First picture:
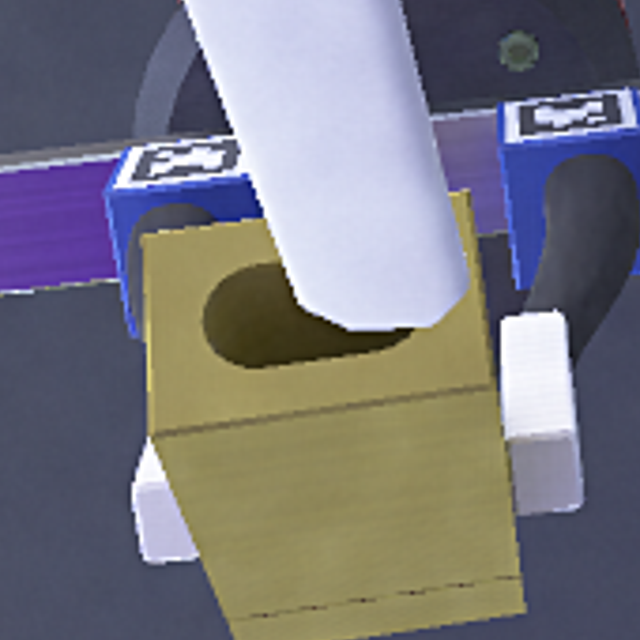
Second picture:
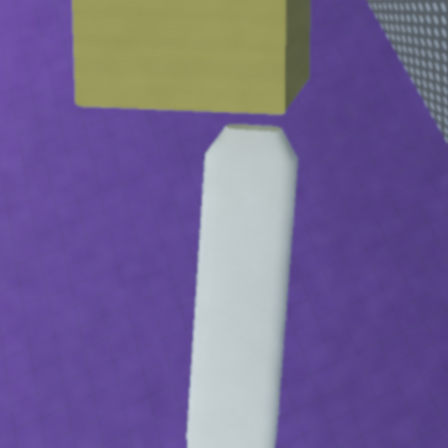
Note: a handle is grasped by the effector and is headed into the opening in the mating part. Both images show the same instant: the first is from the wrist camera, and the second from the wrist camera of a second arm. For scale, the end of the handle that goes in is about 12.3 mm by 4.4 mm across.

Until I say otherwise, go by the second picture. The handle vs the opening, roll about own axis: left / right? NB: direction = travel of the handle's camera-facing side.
right
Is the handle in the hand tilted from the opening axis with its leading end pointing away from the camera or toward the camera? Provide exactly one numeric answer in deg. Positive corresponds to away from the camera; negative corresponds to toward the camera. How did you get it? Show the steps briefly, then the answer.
Leading end at (254, 127)
30 mm back along its center line: (239, 338)
If it were straight, that would be at (254, 335)
The difference has a component of 2.5 px toward the camera
At about 3.73 px/mm, that's 2.5 / 3.73 = 0.7 mm
Its rear end leans asin(0.7 / 30) = 1° that way, so its leading end points away from the camera
Answer: 1
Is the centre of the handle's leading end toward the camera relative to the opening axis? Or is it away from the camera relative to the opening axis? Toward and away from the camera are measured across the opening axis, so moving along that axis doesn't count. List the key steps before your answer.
The second picture: leading end at (254, 127), opening at (201, 92)
The first picture: leading end at (391, 312), opening at (315, 307)
Let g be the gap along the axis, d the offset away from the second picture's camera, and s the offset to the right in the second picture
s ≈ 6.8 mm
In the second picture it looks 4.9 mm out along the axis: 0.97 g - 0.25 d + 0.01 s = 4.9
In the first picture it looks -1.7 mm out along the axis: 0.49 g - 0.8 d - 0.34 s = -1.7
Solving: g = 5.7 mm, d = 2.7 mm
Answer: away
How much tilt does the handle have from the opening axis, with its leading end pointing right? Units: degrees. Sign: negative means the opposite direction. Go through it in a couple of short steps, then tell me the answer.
Leading end at (254, 127)
30 mm back along its center line: (239, 338)
If it were straight, that would be at (254, 335)
The difference has a component of 15.0 px left
At about 7.36 px/mm, that's 15.0 / 7.36 = 2.0 mm
Its rear end leans asin(2.0 / 30) = 4° that way, so its leading end points right
Answer: 4
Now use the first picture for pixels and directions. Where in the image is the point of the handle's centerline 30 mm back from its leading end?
(313, 65)
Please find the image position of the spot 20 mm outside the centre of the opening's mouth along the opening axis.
(278, 165)
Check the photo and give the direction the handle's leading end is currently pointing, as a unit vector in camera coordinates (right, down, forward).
[0.06, 0.59, 0.81]
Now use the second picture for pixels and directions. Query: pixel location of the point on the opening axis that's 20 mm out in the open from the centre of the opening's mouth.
(202, 240)
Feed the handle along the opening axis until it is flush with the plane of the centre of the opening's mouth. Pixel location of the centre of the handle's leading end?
(254, 86)
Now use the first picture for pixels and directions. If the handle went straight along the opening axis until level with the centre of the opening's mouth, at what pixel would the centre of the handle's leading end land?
(399, 349)
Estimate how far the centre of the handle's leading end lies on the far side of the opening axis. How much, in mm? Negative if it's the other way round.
-5.1
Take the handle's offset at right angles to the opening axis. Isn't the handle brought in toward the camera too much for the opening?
Yes
